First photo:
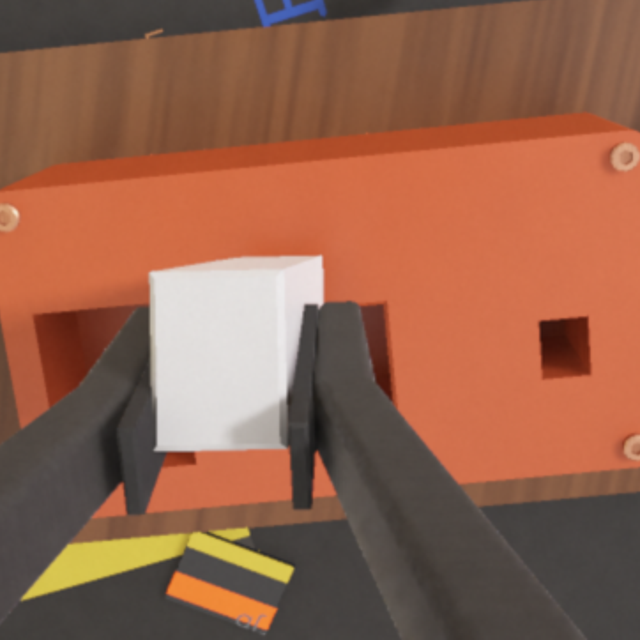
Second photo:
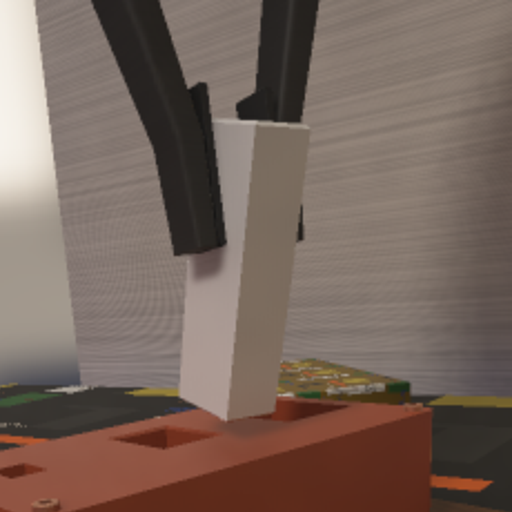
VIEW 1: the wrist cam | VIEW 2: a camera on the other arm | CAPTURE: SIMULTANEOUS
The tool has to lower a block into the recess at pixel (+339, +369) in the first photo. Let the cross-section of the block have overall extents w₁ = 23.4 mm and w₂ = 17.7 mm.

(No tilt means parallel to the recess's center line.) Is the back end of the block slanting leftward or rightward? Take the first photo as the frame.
It slants leftward.
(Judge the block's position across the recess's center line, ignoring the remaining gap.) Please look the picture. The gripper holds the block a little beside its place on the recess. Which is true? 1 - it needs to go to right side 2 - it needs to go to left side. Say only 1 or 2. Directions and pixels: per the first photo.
1
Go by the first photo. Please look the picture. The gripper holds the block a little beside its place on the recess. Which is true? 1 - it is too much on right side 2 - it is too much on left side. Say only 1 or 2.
2
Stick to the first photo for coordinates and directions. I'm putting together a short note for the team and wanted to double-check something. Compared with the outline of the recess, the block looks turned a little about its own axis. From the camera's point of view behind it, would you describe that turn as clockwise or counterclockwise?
Clockwise
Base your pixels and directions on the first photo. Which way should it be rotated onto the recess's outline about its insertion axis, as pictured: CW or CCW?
CCW
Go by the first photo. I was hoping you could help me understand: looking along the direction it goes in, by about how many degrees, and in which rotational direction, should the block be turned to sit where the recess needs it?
4° counterclockwise
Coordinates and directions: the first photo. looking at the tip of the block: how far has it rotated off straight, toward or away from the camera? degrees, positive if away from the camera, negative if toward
+13°
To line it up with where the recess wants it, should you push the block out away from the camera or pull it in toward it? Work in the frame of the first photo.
Push out
